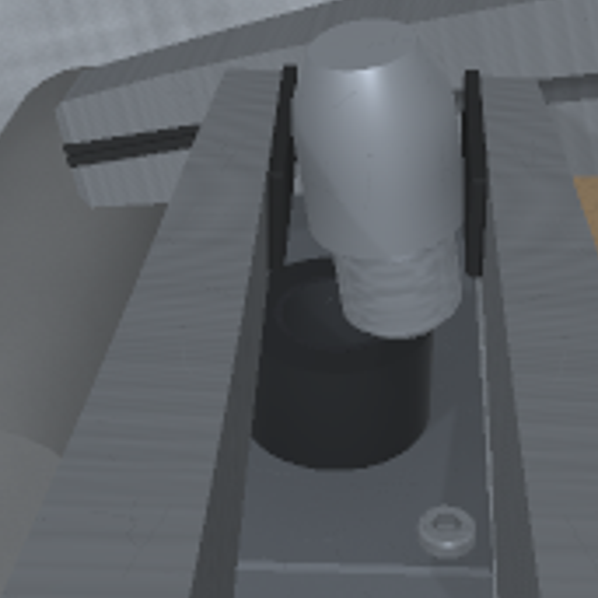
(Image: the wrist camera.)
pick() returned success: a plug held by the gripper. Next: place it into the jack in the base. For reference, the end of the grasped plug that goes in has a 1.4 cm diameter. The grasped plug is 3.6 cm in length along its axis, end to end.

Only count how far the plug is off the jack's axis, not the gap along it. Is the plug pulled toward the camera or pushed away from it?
pulled
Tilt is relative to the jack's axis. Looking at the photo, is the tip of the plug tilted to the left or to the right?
To the right.
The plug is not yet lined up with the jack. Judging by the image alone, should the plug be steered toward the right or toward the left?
Toward the left
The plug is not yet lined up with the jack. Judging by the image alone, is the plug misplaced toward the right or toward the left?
Toward the right
